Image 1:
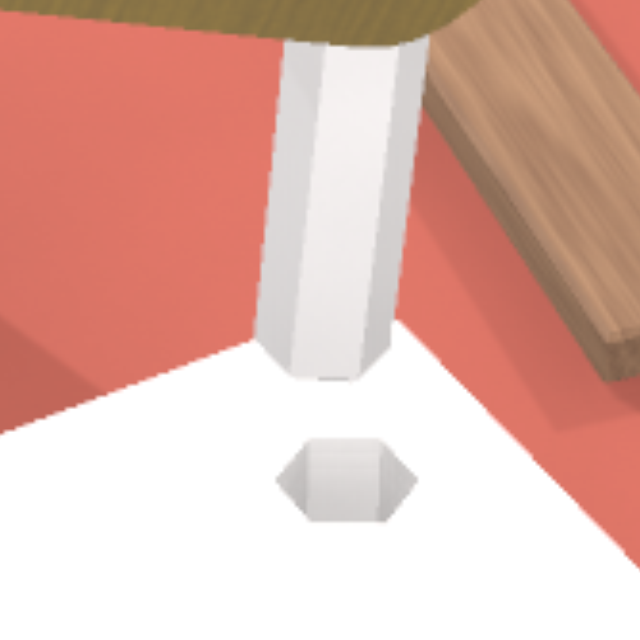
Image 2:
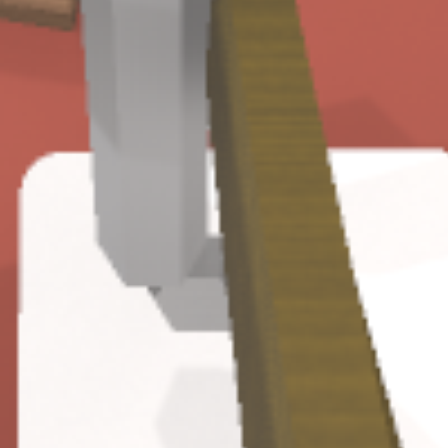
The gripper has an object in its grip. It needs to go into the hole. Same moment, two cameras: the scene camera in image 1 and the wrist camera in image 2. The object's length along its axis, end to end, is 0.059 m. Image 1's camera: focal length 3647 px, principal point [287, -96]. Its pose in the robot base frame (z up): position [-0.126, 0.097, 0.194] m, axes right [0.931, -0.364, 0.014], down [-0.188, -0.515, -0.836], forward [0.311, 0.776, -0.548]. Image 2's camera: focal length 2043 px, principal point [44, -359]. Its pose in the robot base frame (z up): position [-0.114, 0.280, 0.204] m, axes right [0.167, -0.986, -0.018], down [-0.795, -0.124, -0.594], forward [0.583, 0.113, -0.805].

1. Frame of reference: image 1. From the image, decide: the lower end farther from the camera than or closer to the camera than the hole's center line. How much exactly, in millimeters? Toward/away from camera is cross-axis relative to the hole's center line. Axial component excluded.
4 mm farther

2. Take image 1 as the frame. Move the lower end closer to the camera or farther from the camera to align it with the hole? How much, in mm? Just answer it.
4 mm closer
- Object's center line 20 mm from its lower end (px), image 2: [149, 134]
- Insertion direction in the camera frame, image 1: [-0.01, 0.84, 0.55]

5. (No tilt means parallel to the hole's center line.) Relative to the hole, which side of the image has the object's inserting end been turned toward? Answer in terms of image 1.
Left

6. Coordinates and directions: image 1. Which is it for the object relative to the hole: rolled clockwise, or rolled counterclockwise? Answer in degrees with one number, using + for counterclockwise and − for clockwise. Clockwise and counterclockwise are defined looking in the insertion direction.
0

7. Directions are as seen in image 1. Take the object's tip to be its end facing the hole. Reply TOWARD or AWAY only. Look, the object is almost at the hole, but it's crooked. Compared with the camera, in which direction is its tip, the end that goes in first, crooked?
TOWARD

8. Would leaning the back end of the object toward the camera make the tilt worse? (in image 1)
No
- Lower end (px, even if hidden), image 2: [152, 244]
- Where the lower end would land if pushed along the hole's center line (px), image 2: [149, 277]
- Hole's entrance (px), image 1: [346, 480]
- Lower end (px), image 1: [321, 350]
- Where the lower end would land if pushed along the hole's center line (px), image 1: [319, 440]
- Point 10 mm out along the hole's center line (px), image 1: [350, 375]
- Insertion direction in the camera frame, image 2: [0.02, 0.59, 0.80]
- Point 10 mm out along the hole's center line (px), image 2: [205, 245]
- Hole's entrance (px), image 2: [200, 282]
